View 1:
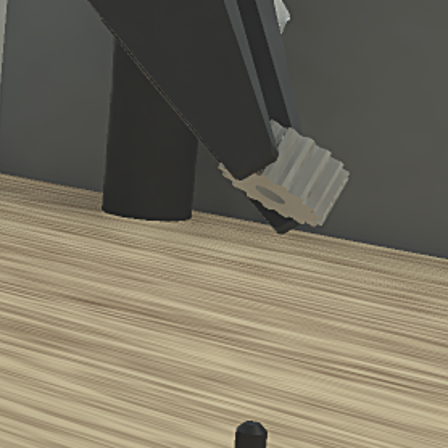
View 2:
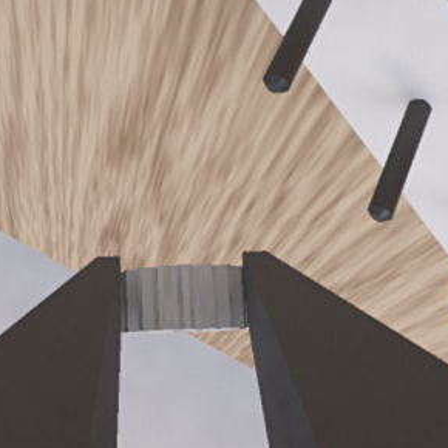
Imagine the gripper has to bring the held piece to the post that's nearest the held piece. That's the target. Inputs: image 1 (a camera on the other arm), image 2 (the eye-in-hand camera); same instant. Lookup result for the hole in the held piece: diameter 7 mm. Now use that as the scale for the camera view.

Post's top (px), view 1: [252, 423]
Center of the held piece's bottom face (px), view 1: [270, 194]
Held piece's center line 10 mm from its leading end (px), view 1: [294, 153]
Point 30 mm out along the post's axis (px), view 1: [267, 279]
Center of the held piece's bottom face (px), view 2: [181, 270]
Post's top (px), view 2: [273, 88]
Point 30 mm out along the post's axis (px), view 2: [218, 199]
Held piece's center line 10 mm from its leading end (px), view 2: [184, 324]
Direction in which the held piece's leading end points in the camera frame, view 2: [-0.03, -0.95, 0.31]
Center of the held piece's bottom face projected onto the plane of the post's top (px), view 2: [274, 85]
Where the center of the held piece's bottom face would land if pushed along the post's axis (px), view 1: [247, 421]
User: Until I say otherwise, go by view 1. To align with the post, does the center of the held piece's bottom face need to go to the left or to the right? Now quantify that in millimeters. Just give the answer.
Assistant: 1 mm right
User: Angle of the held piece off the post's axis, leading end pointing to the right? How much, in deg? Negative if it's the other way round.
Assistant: -24
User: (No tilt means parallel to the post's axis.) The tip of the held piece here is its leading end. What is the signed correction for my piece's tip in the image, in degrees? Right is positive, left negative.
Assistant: 24°
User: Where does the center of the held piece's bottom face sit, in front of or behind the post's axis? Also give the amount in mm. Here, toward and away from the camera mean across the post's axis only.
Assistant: 0 mm
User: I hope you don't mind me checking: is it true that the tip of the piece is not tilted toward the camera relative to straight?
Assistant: No
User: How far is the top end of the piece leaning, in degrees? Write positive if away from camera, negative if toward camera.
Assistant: +21°
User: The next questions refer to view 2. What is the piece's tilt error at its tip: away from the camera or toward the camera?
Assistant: The tip is off by 11° toward the camera.
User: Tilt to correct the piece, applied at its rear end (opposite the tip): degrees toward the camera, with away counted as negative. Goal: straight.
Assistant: 11°
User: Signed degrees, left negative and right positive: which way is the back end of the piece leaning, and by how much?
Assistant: +30°
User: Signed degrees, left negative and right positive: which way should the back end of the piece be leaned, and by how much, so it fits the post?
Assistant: -30°
